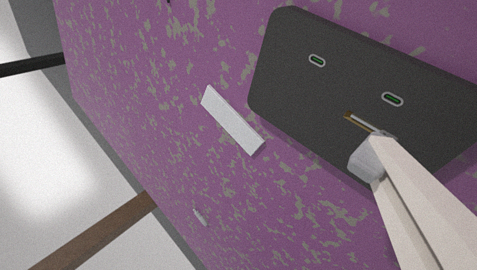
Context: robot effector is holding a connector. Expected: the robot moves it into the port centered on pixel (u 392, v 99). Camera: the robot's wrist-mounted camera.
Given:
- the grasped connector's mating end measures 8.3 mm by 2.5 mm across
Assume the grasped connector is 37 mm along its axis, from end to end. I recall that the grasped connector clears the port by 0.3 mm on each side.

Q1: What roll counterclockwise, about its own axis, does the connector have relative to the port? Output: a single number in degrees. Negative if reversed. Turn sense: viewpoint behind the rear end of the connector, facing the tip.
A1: 4
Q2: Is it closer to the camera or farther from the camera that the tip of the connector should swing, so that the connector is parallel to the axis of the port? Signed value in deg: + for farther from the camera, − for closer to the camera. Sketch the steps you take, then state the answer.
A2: Tip at [388, 135]
30 mm back along its center line: [366, 164]
If it were straight, that would be at [373, 170]
The difference has a component of 1.9 px closer to the camera
At about 2.06 px/mm, that's 1.9 / 2.06 = 0.9 mm
Its rear end leans asin(0.9 / 30) = 2° that way, so its tip points farther from the camera
Final answer: -2
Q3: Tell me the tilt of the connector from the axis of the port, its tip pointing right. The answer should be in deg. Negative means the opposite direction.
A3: 6
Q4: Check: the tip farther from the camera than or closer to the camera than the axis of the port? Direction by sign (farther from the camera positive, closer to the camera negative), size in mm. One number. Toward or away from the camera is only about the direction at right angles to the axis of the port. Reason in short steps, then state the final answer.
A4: Tip at [388, 135], port at [392, 99]
Gap along the axis ≈ 23.9 mm
Pushed straight in, it lands at [397, 115]
Its miss has a component of 14.5 px farther from the camera
Scale that way ≈ 1.81 px/mm
Offset = 14.5 / 1.81 = 8.0 mm
Final answer: 8.0
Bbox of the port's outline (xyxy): [383, 93, 400, 104]
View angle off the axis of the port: 22°
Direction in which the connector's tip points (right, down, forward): [0.69, -0.38, 0.61]
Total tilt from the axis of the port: 6°
